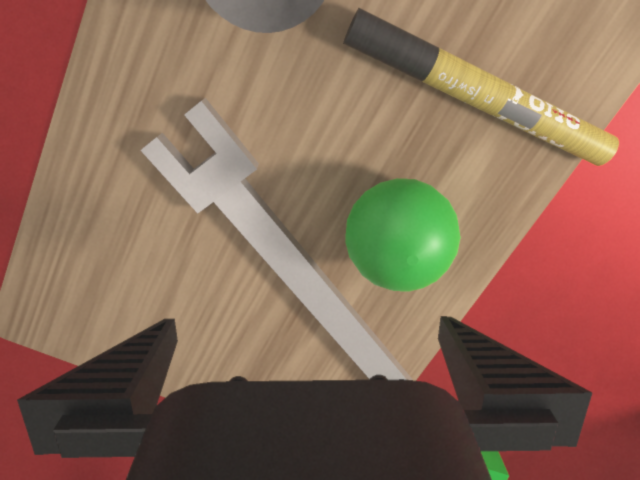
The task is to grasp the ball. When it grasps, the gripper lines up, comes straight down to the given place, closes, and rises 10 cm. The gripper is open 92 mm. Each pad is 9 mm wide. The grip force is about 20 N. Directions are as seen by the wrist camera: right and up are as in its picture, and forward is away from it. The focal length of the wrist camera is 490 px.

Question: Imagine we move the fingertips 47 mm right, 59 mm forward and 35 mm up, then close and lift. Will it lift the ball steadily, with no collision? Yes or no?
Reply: Yes
